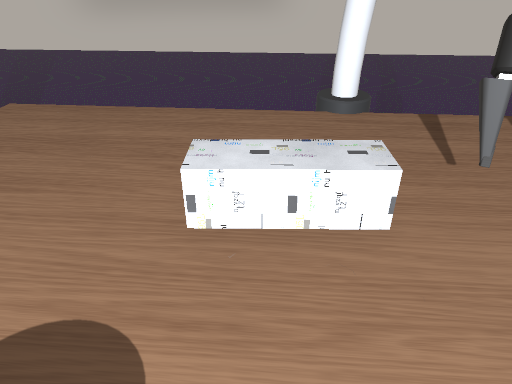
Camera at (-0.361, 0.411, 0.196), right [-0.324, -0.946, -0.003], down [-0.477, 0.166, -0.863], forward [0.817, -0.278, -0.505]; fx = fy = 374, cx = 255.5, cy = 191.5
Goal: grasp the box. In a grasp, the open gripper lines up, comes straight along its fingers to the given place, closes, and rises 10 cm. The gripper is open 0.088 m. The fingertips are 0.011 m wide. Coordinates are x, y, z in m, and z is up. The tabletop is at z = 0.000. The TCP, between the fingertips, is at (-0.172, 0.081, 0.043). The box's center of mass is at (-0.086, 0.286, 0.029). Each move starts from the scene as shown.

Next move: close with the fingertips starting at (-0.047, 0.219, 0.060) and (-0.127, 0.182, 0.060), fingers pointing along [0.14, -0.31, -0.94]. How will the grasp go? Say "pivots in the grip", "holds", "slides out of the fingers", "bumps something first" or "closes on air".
slides out of the fingers

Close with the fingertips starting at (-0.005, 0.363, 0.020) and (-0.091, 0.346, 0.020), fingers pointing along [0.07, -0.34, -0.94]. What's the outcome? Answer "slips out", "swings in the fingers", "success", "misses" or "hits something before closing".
hits something before closing

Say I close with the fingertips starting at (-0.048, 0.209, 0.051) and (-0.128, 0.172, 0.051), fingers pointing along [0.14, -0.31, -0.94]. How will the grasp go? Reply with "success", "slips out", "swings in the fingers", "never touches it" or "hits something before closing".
slips out

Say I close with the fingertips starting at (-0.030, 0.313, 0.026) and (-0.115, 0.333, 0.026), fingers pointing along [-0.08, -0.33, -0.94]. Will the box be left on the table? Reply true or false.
false

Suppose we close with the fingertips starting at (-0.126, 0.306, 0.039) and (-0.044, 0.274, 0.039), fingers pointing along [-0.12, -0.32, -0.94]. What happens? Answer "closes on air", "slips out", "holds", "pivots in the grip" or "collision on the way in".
holds

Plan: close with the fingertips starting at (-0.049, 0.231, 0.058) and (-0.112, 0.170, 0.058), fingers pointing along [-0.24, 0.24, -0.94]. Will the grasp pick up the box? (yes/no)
no

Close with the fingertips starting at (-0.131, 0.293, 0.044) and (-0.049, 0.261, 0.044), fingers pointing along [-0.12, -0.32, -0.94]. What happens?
It's held firmly, and lifts cleanly.

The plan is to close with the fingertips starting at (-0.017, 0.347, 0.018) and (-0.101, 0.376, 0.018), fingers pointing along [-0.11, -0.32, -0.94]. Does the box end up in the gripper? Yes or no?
Yes

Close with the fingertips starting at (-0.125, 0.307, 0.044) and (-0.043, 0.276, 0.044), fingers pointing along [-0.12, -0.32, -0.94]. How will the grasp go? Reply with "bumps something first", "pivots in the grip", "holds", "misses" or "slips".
holds

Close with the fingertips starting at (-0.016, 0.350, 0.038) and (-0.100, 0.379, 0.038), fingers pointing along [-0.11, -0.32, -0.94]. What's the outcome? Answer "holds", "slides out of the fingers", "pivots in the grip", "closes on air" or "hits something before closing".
holds
